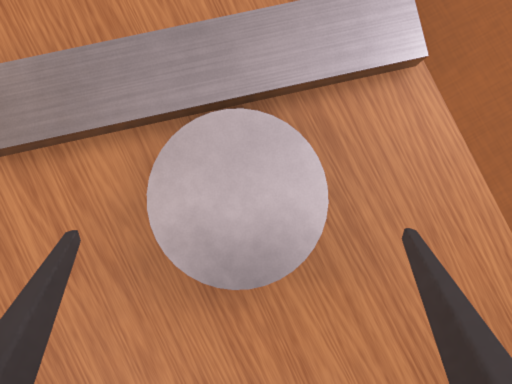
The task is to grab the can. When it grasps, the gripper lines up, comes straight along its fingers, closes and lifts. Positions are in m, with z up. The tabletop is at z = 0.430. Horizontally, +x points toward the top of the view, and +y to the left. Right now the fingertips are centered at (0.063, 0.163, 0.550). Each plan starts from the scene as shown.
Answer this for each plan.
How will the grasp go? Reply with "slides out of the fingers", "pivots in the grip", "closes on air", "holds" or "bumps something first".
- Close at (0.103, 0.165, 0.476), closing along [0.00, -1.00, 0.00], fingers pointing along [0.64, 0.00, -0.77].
closes on air
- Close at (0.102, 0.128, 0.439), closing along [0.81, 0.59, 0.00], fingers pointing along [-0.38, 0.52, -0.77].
bumps something first
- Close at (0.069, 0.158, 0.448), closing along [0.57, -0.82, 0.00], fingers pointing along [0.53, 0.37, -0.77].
holds
